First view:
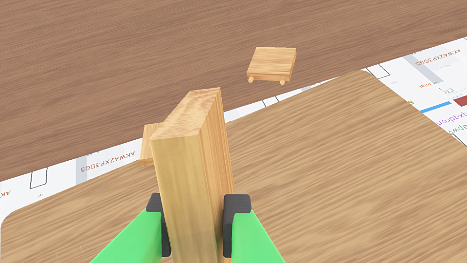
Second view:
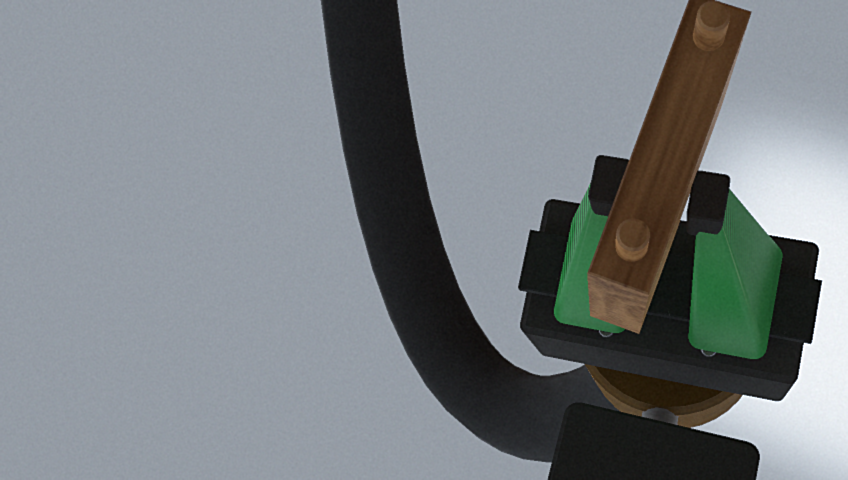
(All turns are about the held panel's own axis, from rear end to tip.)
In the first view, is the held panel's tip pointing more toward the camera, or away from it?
Away
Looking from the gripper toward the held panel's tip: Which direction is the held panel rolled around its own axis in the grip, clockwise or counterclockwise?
Counterclockwise
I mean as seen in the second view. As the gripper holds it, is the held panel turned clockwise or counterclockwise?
Clockwise
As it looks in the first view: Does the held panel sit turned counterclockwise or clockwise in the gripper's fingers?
Counterclockwise
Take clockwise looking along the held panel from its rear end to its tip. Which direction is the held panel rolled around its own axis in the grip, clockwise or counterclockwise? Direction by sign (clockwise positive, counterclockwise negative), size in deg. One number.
-9
